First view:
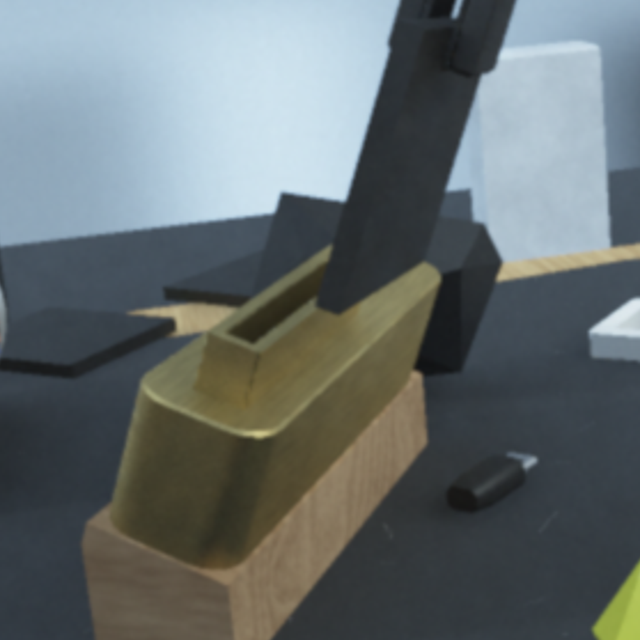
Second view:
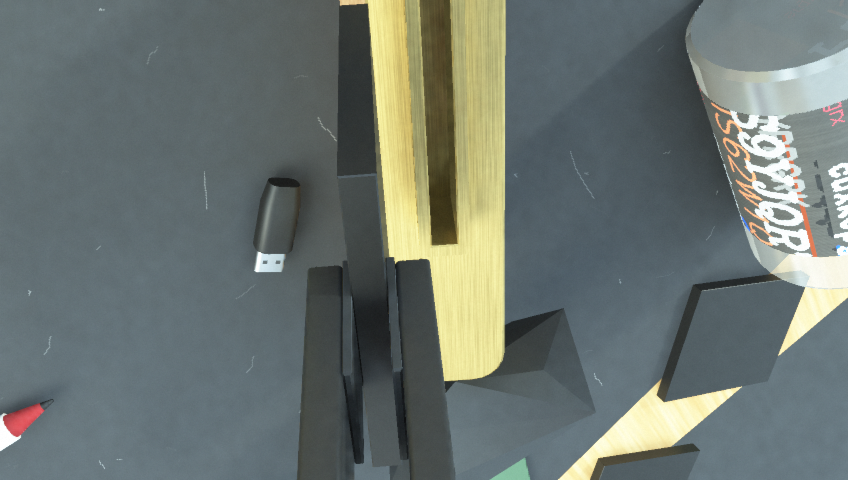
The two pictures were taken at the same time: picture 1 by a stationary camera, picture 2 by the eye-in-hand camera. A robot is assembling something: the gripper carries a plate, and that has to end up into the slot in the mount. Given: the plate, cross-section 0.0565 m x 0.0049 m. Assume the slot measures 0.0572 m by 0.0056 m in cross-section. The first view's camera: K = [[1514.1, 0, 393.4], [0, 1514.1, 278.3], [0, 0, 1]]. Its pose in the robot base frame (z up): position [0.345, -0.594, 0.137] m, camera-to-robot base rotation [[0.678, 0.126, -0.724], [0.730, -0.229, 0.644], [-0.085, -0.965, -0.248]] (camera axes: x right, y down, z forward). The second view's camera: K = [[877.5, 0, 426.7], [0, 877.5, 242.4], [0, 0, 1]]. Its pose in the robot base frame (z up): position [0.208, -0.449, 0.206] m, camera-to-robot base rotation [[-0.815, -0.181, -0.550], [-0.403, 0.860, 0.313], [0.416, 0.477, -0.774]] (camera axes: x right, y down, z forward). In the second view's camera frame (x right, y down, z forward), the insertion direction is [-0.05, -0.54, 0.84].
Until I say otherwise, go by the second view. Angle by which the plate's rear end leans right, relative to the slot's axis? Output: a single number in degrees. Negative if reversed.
1
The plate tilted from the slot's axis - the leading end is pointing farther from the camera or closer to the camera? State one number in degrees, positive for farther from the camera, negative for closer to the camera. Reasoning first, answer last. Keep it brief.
If it were straight, the plate would be seen about 26° from end-on
It's seen about 32° from end-on
Its rear end leans 32 - 26 = 6° farther from the camera, so its leading end points closer to the camera
Answer: -6
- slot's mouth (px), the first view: [297, 294]
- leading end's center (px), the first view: [373, 283]
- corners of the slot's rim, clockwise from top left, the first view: [225, 332], [334, 254], [357, 263], [253, 343]
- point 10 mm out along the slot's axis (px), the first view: [309, 249]
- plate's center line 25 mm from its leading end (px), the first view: [410, 161]
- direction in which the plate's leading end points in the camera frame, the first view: [-0.28, 0.92, 0.26]
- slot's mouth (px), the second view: [439, 124]
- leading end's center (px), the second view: [367, 146]
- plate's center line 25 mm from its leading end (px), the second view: [370, 226]
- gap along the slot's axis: 8.3 mm
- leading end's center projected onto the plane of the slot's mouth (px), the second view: [367, 127]
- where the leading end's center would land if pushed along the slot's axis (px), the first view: [362, 321]
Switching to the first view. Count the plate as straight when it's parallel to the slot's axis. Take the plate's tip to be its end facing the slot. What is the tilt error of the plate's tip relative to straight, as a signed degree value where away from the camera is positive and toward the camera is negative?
-5°
